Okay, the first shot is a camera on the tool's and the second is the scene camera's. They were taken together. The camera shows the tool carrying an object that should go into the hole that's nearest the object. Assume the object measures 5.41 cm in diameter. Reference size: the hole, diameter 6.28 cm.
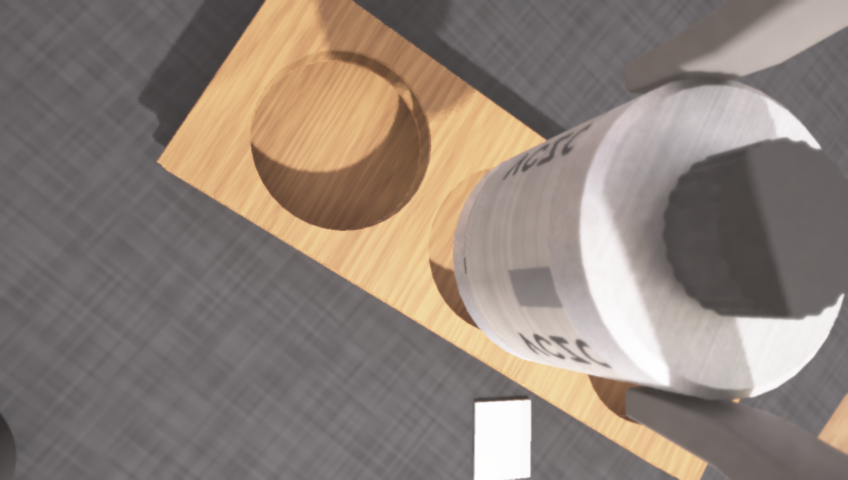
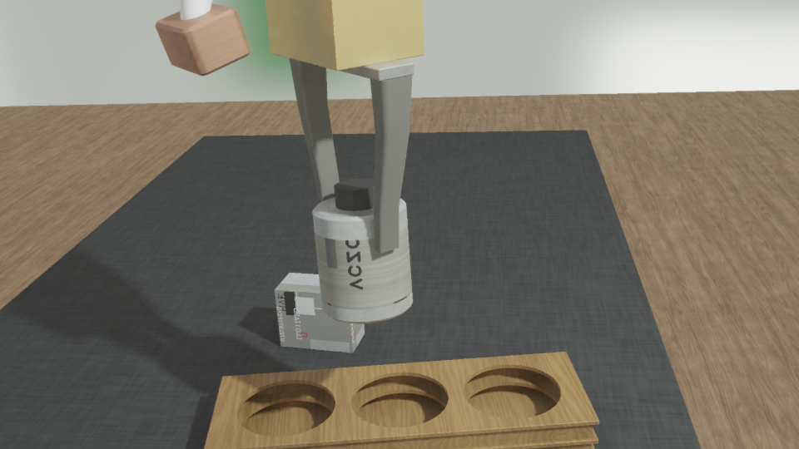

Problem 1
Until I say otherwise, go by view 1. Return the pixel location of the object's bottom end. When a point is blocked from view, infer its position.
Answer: (549, 256)

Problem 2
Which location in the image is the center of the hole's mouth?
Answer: (510, 249)

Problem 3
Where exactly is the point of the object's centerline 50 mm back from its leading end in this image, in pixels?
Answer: (678, 241)

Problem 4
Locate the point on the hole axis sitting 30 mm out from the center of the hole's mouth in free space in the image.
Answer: (545, 251)

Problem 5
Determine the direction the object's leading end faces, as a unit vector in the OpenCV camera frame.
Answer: [-0.29, 0.08, 0.95]

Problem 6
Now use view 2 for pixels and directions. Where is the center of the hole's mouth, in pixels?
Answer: (399, 398)

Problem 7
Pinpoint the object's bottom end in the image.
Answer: (367, 306)

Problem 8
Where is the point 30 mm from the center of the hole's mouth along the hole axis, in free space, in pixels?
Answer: (397, 357)

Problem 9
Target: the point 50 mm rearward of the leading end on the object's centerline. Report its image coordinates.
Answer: (361, 226)

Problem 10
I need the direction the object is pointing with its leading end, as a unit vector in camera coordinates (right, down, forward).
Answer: [0.07, 0.95, 0.29]

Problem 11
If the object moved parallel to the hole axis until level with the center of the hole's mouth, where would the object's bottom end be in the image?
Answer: (374, 409)

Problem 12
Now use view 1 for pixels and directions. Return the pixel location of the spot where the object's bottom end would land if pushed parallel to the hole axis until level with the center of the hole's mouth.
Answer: (460, 251)

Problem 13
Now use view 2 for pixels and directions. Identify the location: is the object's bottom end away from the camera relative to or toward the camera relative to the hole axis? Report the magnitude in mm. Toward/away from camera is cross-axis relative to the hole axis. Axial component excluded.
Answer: toward, 11 mm

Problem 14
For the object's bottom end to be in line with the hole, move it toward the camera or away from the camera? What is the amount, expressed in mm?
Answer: away, 11 mm

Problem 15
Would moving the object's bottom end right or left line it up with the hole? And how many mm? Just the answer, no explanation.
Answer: right, 16 mm

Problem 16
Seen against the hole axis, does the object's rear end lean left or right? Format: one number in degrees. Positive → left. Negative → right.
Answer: 1

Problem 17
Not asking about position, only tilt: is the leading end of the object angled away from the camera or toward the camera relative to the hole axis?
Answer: toward

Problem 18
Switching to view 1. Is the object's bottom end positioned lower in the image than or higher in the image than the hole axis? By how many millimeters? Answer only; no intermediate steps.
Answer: lower, 1 mm

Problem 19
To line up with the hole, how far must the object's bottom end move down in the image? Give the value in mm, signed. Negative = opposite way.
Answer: -1
